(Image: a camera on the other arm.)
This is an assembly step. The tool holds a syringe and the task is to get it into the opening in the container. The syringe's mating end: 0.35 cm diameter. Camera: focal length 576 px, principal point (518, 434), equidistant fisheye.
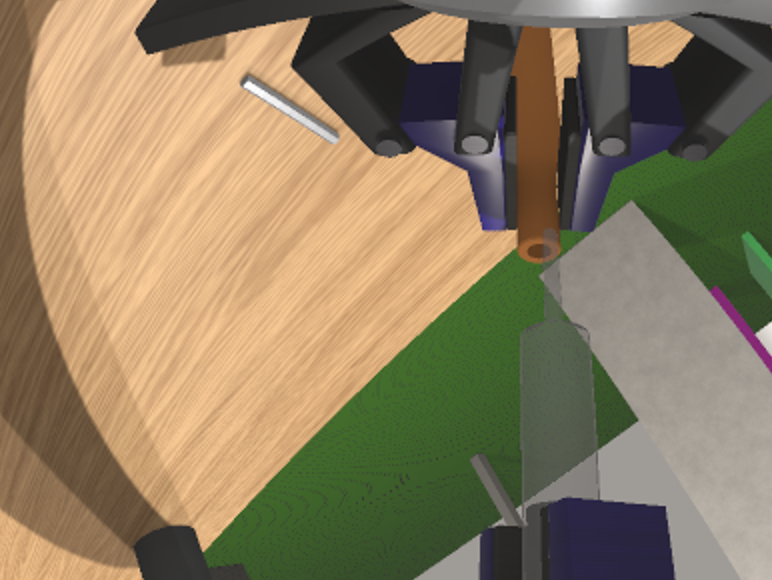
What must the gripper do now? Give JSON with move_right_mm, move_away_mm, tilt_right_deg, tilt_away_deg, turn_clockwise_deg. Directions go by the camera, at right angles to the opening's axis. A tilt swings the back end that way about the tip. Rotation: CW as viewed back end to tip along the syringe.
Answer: {"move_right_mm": -2.3, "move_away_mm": 6.4, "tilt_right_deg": 0, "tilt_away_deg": 0, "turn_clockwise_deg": 0}
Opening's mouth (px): (539, 251)
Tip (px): (549, 232)
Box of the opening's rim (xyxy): [527, 244, 551, 258]
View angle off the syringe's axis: 50.7°
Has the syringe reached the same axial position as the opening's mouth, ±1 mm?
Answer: Yes
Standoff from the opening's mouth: 0 mm
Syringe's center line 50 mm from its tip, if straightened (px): (560, 470)
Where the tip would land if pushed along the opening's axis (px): (549, 232)
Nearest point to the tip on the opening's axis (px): (539, 251)
